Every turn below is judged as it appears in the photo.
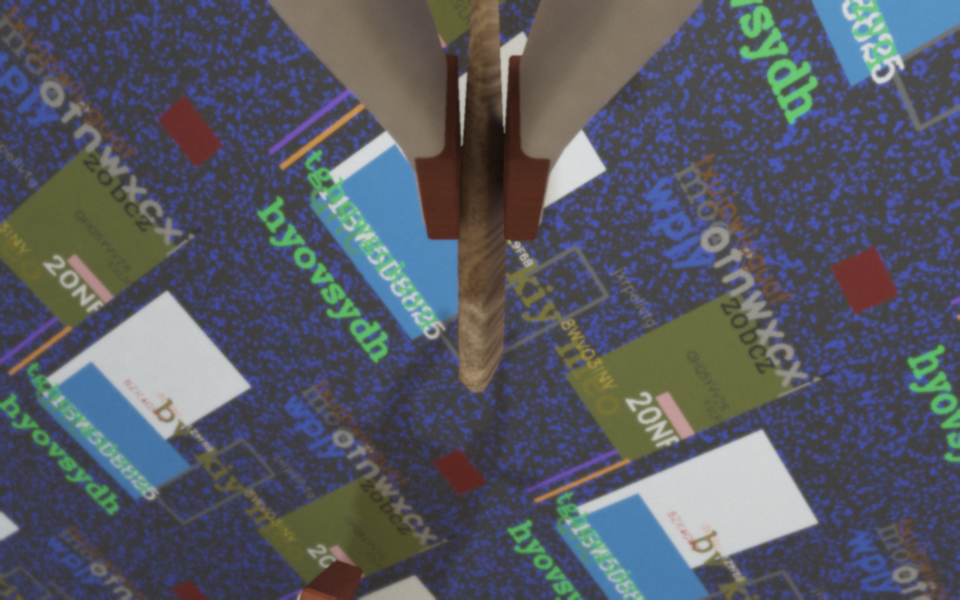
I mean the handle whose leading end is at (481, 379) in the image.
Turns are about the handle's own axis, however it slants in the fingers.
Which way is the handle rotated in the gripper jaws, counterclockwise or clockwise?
clockwise
